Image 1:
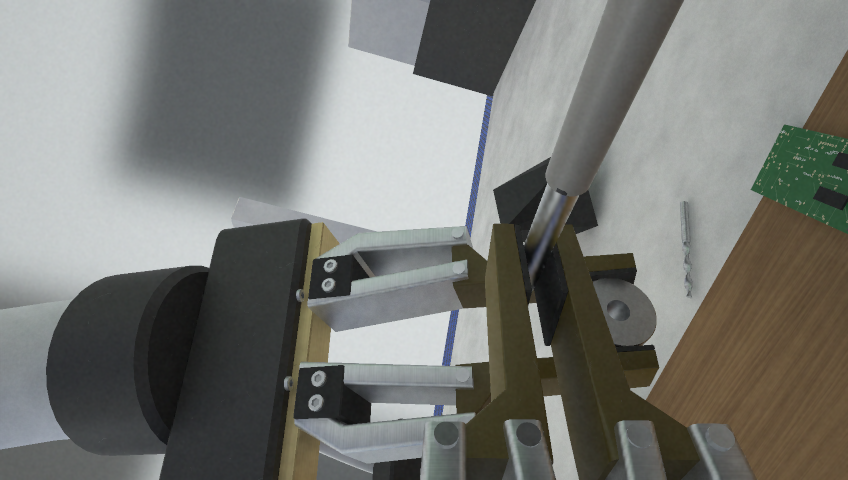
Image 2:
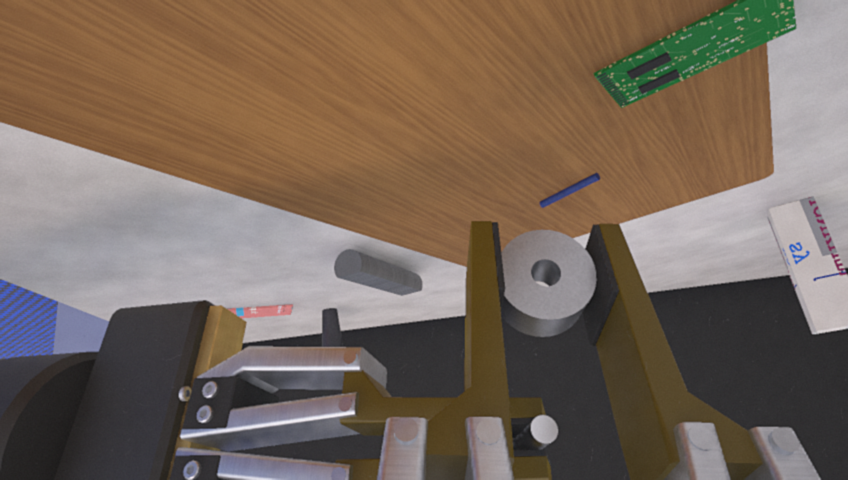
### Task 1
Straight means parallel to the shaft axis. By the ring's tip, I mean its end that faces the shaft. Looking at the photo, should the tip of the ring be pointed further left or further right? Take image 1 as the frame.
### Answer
It should be pointed further left.
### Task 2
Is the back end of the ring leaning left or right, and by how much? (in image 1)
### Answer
Left, 2.8°
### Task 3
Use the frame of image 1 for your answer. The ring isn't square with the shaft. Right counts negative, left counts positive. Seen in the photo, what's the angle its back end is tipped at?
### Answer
2.8°
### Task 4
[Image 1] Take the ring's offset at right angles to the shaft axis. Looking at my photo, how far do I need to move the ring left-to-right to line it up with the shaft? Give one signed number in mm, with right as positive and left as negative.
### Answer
-35.4 mm
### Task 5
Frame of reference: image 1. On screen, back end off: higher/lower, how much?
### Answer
Lower, 4.6°
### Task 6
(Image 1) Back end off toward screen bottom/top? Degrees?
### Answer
Toward screen bottom, 4.6°
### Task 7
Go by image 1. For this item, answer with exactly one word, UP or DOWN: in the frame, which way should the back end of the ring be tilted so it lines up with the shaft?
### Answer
UP
